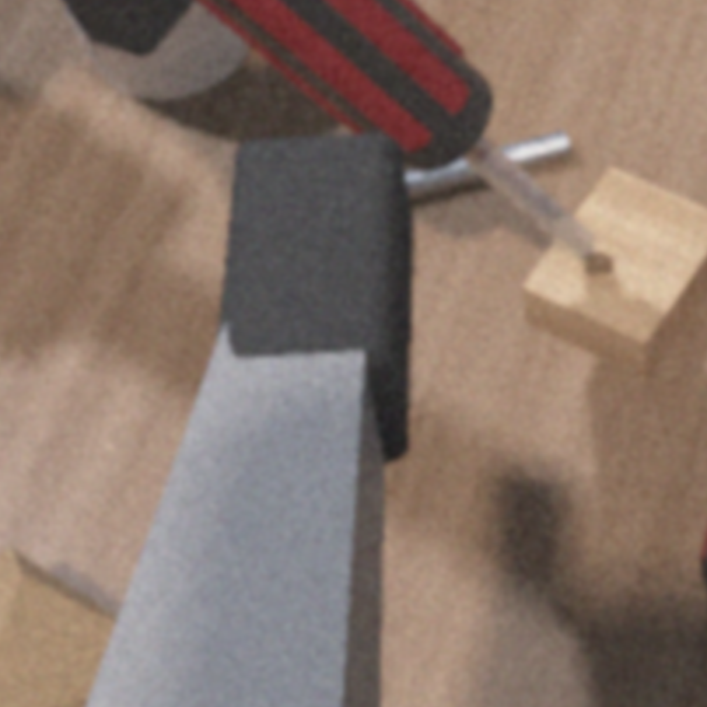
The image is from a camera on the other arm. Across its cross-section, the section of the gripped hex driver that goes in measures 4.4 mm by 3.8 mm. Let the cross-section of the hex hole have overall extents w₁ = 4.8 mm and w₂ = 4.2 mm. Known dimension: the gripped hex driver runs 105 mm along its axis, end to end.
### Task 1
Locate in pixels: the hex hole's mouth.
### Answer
(599, 265)

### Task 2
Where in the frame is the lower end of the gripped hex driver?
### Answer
(583, 245)

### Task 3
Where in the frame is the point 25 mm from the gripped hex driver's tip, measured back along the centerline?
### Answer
(494, 166)

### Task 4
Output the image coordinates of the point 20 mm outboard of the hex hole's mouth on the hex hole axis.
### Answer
(593, 179)

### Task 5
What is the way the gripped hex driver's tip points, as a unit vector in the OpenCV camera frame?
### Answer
[0.46, 0.49, 0.74]

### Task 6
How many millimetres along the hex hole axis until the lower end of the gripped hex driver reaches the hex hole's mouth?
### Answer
3.1 mm

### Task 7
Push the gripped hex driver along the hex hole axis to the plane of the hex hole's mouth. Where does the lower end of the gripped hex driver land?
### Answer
(584, 258)

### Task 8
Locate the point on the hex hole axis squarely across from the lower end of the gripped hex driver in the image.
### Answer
(598, 252)

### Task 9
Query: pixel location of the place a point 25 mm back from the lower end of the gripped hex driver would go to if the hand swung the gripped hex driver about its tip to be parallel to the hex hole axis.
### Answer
(574, 135)

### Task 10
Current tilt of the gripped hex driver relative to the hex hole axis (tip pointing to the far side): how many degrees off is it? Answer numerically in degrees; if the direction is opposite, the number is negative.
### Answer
5

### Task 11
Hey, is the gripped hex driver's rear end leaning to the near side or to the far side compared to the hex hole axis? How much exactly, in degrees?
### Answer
near side, 5 degrees

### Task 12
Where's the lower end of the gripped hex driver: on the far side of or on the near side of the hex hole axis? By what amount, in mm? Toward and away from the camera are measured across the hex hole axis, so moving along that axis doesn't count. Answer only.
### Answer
far side, 1.4 mm

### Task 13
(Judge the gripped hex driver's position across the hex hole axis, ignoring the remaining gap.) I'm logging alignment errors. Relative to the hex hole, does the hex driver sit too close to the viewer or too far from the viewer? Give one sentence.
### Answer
It sits too far from the viewer.

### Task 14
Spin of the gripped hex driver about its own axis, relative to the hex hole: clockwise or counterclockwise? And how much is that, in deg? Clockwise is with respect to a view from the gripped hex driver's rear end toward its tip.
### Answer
Can't tell exactly from this view: probably between 9 degrees clockwise and 25 degrees counterclockwise. I'd look again from closer, or from another side.

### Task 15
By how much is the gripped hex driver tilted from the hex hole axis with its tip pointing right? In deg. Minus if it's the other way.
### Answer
26

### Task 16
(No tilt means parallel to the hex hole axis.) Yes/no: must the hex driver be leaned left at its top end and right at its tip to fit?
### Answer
no
